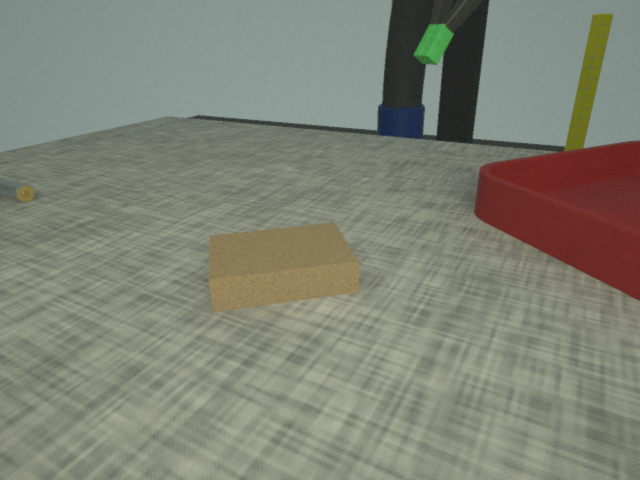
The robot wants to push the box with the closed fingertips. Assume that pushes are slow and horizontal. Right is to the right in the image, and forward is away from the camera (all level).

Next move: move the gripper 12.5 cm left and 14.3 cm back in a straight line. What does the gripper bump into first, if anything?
Nothing
